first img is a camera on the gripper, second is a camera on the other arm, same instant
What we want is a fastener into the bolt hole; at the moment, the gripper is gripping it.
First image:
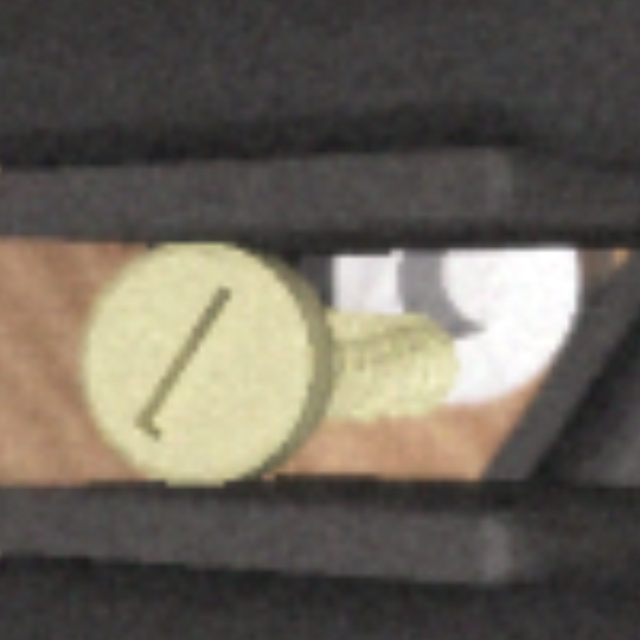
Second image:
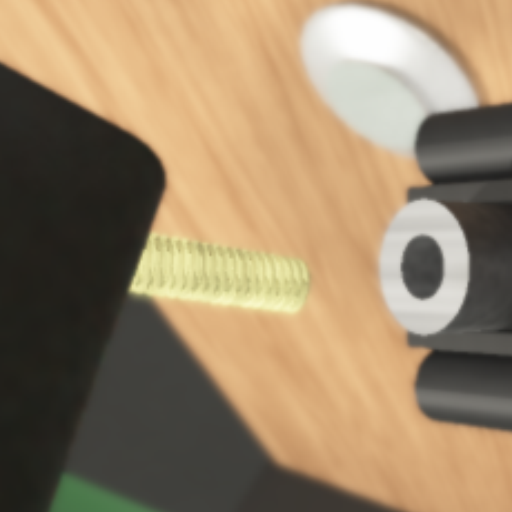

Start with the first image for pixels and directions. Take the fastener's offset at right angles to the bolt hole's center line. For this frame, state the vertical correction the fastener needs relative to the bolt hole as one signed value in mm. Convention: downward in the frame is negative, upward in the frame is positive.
+3.1 mm
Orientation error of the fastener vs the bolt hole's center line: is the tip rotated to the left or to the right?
right
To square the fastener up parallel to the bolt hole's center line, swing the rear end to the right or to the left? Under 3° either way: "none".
right
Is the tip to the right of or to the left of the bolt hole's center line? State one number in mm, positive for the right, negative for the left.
-0.4
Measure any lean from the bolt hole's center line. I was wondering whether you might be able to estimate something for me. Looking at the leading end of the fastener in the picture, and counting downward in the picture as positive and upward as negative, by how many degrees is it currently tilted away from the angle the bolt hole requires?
+3°
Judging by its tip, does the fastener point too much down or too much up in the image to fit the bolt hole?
down
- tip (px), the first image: [412, 365]
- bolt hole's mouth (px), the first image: [454, 280]
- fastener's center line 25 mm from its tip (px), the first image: [192, 363]
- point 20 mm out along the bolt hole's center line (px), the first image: [381, 294]
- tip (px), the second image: [296, 285]
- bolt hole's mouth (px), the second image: [422, 267]
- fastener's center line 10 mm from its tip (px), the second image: [161, 265]
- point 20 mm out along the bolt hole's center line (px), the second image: [174, 267]
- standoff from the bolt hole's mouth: 9.3 mm
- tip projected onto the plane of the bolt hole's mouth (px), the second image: [398, 284]
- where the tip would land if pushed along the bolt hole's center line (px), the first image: [443, 353]
